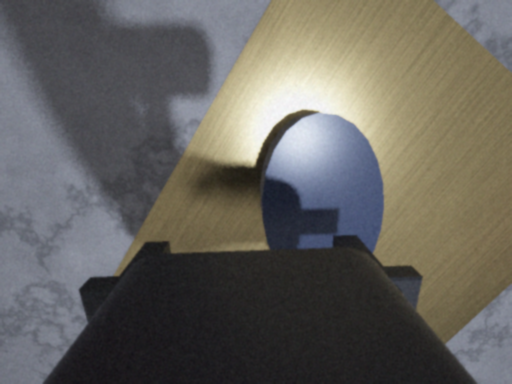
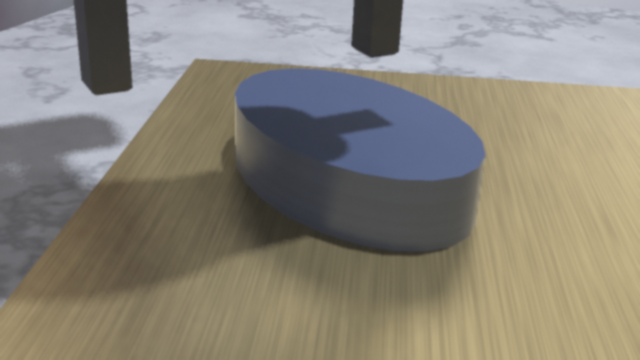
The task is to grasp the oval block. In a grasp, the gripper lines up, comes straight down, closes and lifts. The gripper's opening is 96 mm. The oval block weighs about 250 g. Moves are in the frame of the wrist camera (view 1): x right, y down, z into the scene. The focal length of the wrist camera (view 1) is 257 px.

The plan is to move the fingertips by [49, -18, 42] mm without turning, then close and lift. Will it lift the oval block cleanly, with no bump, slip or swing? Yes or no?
Yes

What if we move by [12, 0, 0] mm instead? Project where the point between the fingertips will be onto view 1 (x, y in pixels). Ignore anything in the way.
[272, 248]

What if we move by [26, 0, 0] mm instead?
[294, 248]

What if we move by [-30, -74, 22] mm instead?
[209, 133]

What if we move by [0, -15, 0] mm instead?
[251, 223]

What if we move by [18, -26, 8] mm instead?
[280, 204]

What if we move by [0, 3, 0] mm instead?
[252, 252]

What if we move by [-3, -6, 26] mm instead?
[248, 230]
